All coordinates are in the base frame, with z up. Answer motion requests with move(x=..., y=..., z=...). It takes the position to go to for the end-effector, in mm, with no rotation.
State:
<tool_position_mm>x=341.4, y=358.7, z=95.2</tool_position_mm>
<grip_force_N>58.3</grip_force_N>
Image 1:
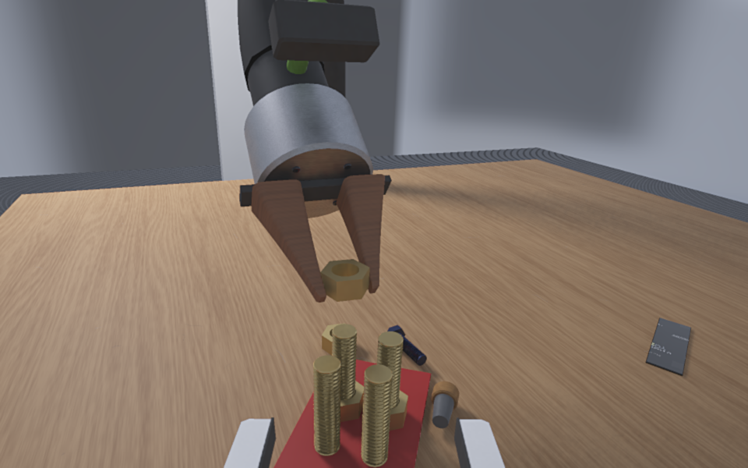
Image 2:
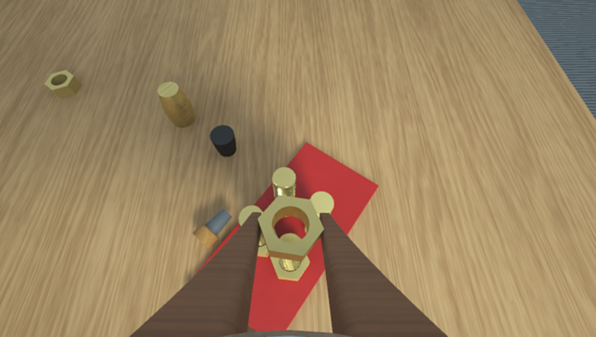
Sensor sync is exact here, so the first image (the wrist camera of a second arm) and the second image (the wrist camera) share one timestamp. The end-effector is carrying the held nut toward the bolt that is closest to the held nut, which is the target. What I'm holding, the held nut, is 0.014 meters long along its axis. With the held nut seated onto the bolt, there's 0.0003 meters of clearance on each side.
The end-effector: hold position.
move(x=341.4, y=358.7, z=95.2)
